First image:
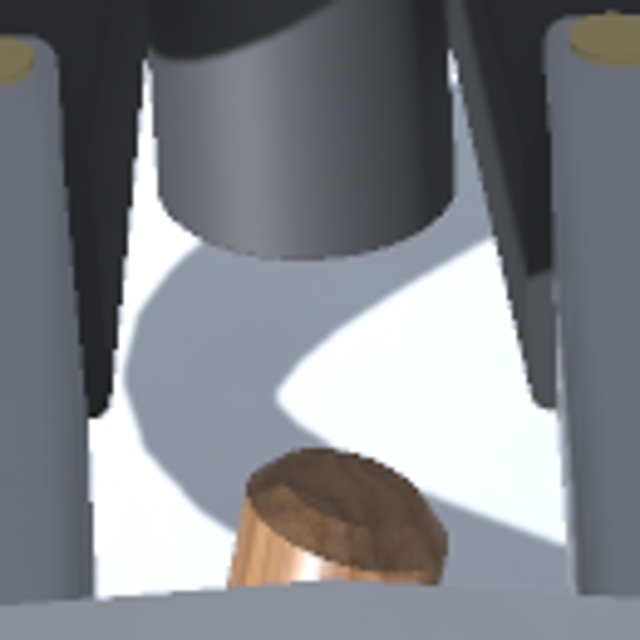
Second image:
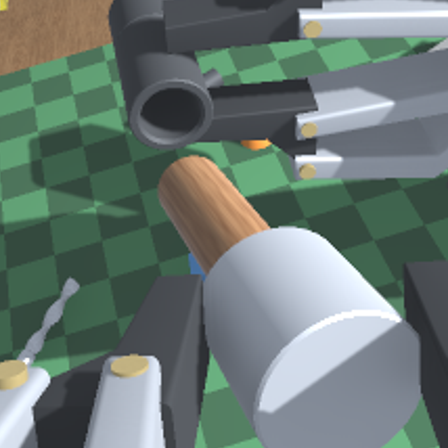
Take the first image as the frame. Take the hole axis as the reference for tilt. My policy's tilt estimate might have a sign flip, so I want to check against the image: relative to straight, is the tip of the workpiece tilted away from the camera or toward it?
The tip is tilted away from the camera.
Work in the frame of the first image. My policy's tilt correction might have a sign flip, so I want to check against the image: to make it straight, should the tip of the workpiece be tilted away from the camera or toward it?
The tip should be tilted toward the camera.
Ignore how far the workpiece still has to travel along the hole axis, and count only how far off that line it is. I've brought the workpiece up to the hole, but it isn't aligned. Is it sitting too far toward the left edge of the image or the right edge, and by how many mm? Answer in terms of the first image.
The right edge, 2.0 mm
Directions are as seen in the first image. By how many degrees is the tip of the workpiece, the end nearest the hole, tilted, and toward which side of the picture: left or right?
15° to the right
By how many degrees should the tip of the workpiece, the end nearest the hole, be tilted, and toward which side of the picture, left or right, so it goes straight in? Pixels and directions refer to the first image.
15° to the left
